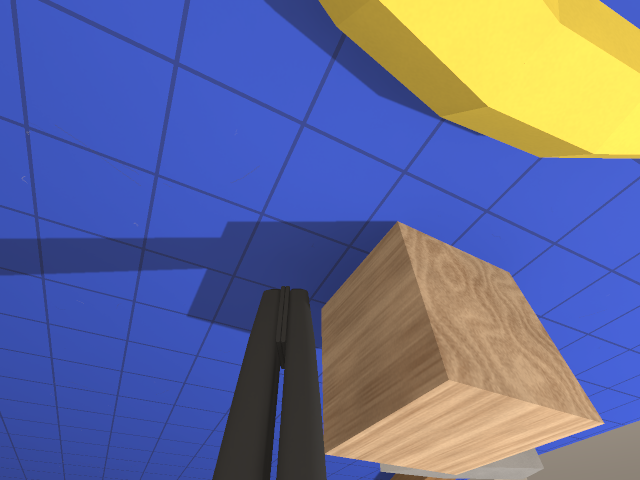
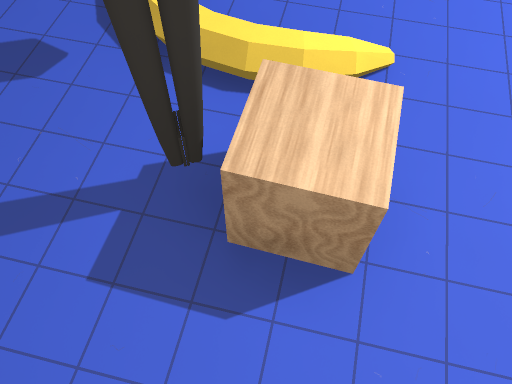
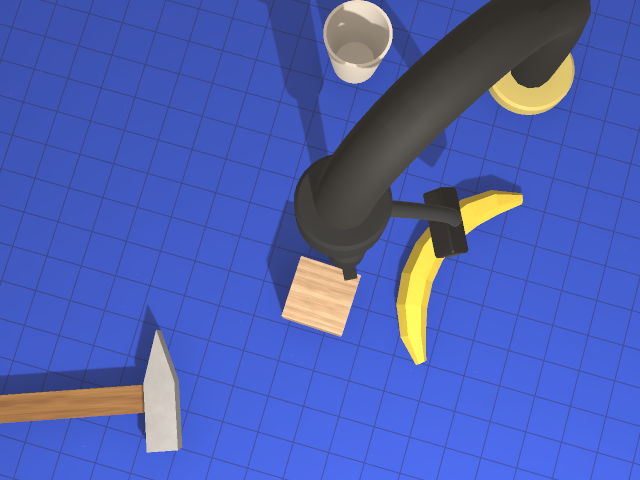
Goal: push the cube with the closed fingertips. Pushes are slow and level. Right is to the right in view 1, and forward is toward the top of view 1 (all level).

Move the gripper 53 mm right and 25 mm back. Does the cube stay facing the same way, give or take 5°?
Yes

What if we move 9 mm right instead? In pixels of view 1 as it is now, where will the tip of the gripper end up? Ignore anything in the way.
[312, 300]
